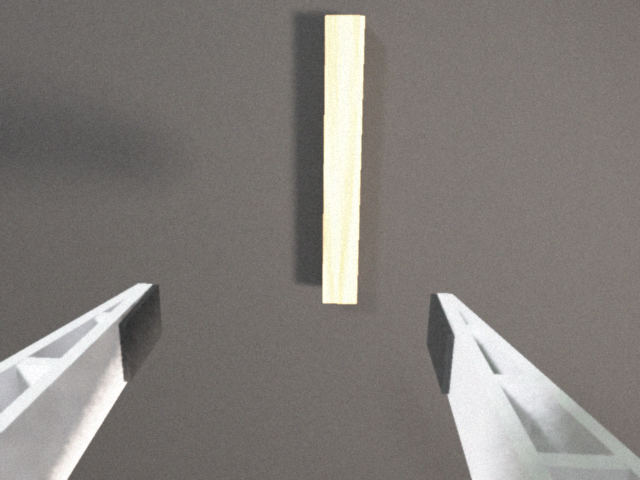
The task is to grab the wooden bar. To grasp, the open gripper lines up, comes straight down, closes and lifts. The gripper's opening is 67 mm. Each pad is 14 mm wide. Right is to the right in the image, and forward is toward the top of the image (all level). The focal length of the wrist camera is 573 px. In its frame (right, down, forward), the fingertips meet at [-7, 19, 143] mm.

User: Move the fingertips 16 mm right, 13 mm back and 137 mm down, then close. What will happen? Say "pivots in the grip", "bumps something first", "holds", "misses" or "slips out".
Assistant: holds

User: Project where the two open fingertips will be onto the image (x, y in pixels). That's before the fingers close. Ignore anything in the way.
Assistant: [280, 221] and [419, 225]

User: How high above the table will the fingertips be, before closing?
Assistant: 6 mm
